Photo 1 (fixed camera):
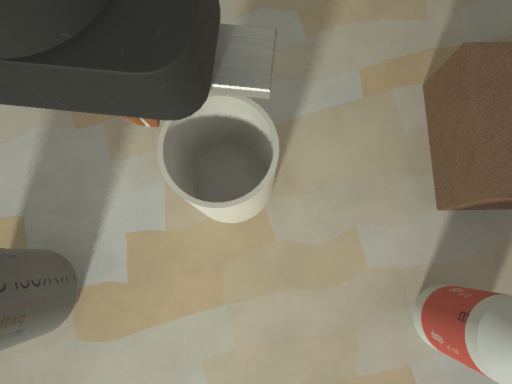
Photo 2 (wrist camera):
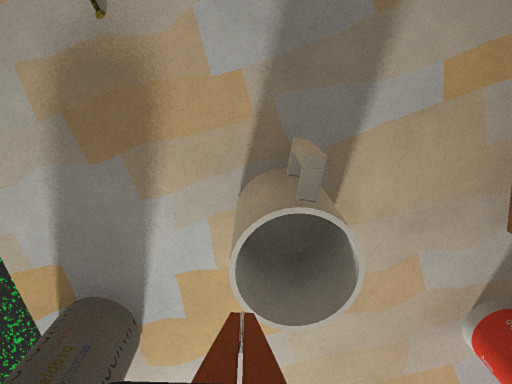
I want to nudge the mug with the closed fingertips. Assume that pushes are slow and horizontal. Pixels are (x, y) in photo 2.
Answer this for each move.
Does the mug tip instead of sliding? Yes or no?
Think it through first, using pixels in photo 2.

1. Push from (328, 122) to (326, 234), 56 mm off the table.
Center of mass: (289, 226)
The push is 56 mm up, and the edge of the base is 45 mm past the center of mass.
Tipping takes table friction over about 0.8, and most tables have less.
Answer: No
